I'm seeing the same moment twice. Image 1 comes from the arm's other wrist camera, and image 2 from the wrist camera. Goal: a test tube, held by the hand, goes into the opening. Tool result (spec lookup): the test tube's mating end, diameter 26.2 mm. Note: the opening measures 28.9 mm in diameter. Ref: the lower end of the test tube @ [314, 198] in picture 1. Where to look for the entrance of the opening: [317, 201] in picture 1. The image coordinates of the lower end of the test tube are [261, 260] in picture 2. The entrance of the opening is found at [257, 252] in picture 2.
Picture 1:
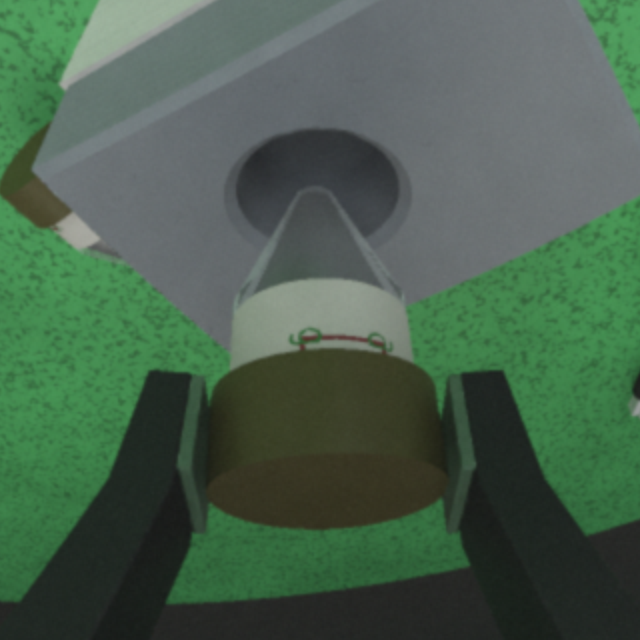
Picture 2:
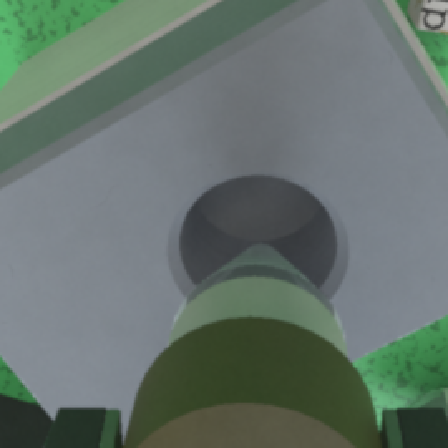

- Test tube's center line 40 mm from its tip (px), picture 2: [253, 432]
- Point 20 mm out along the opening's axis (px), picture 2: [257, 335]
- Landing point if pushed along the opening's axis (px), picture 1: [314, 196]
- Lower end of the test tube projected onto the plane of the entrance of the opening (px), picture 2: [261, 258]
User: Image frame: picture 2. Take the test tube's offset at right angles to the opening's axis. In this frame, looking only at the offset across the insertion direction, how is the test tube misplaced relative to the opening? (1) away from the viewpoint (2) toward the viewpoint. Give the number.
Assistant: 1
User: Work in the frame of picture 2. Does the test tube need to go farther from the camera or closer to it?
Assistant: Closer to the camera, by 1.2 mm.
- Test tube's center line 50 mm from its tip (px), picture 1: [326, 468]
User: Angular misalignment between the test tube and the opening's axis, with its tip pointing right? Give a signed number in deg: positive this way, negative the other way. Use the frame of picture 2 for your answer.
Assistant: 1
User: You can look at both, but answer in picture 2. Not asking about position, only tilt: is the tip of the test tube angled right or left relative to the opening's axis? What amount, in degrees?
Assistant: Right, 1°
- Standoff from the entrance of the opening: 0.5 mm
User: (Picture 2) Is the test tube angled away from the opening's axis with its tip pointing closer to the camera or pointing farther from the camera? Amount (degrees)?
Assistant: Farther, 6°
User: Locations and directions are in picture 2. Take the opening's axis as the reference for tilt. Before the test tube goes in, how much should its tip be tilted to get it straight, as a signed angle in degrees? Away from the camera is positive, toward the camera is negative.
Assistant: -6°
